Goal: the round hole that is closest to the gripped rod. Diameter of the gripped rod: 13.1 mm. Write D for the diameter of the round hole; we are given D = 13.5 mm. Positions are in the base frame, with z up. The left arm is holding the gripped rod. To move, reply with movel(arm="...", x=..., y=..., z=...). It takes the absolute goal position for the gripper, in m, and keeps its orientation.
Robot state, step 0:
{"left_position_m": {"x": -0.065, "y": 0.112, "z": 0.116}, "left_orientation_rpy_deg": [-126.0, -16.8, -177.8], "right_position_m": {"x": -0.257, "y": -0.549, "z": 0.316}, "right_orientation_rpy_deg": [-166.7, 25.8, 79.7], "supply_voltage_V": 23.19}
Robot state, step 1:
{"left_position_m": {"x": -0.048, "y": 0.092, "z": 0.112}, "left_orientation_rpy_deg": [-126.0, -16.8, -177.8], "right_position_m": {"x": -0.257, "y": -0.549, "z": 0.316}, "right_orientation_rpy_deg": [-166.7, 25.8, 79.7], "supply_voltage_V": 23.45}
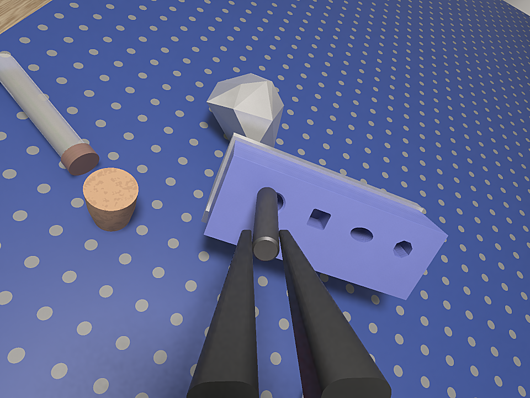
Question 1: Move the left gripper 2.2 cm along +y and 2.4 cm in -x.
movel(arm="left", x=-0.072, y=0.114, z=0.112)
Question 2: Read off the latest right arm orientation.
[-166.7, 25.8, 79.7]
